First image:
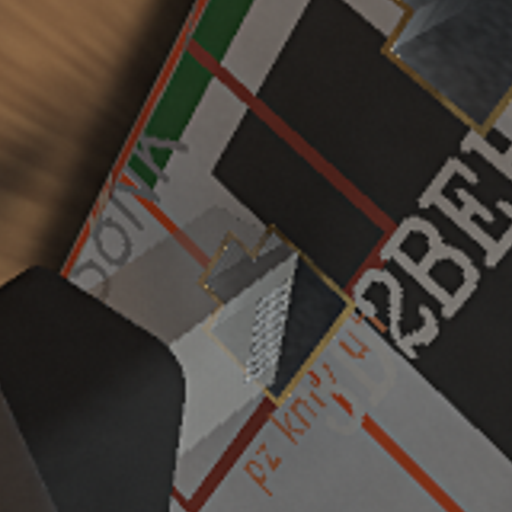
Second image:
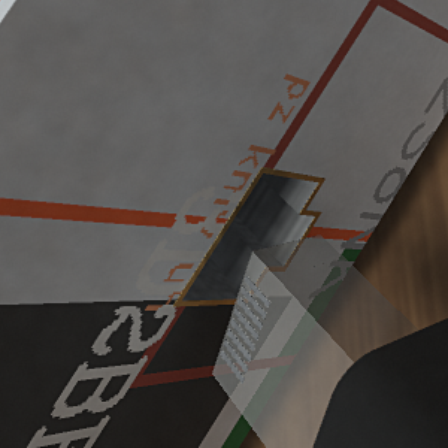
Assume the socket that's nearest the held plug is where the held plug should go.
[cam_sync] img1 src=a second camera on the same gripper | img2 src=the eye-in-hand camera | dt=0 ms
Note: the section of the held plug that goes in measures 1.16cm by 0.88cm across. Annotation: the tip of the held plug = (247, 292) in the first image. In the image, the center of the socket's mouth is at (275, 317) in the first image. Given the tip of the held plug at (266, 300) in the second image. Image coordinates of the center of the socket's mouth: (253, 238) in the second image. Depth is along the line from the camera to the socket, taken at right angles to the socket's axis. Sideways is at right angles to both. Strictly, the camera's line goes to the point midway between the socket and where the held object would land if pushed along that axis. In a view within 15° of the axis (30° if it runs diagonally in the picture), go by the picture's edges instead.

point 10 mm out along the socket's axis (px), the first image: (180, 379)
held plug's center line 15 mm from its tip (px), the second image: (376, 426)
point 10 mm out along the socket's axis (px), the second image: (323, 313)
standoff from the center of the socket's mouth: 3 mm
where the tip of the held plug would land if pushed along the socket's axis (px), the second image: (244, 275)
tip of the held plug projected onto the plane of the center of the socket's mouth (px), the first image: (279, 271)

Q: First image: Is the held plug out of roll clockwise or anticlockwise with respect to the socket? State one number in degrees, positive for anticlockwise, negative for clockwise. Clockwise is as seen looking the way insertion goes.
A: 18

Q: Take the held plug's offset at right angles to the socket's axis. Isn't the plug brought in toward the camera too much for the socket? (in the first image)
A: Yes

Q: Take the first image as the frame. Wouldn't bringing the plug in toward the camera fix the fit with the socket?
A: No

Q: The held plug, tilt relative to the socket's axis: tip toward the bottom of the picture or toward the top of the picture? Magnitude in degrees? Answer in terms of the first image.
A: up, 3 degrees

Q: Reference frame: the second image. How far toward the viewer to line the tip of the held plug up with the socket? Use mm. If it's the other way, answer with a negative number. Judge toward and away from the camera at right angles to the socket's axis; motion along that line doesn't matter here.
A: 3

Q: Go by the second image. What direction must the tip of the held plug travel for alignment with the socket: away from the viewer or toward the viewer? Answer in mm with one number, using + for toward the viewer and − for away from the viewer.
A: 3
